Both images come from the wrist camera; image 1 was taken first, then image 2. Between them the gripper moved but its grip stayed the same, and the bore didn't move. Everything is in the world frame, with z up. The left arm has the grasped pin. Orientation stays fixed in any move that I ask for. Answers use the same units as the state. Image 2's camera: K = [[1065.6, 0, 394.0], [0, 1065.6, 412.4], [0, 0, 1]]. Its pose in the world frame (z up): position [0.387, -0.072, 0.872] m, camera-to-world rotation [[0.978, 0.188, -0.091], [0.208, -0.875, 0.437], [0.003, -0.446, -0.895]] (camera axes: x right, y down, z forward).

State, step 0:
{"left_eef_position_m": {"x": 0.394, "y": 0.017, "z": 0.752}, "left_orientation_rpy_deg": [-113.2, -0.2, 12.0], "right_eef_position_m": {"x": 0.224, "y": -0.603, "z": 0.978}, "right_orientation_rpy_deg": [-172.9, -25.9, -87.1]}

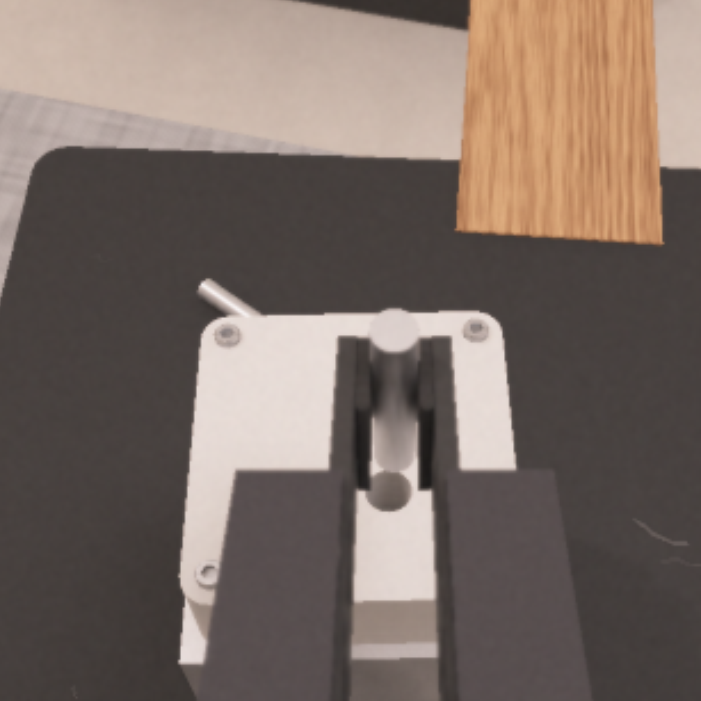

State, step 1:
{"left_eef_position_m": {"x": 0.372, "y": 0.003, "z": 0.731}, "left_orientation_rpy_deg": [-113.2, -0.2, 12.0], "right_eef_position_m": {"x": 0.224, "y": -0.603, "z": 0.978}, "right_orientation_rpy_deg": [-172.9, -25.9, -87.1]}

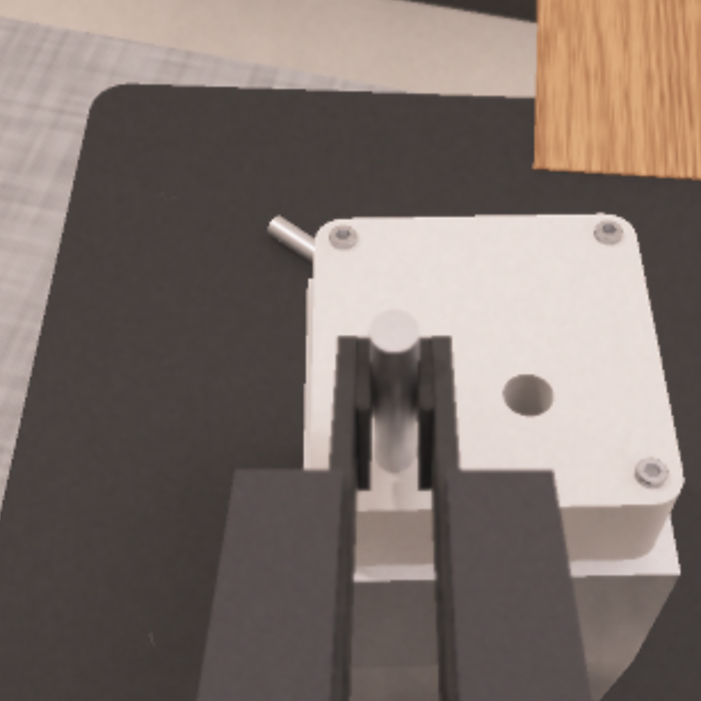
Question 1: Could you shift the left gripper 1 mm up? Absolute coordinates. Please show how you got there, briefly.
Now at {"x": 0.372, "y": 0.003, "z": 0.731}
Move by {"x": 0.000, "y": 0.000, "z": 0.001}
x: 0.372 + 0.000 = 0.372
y: 0.003 + 0.000 = 0.003
z: 0.731 + 0.001 = 0.732
=> {"x": 0.372, "y": 0.003, "z": 0.732}

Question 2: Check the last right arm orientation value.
[-172.9, -25.9, -87.1]
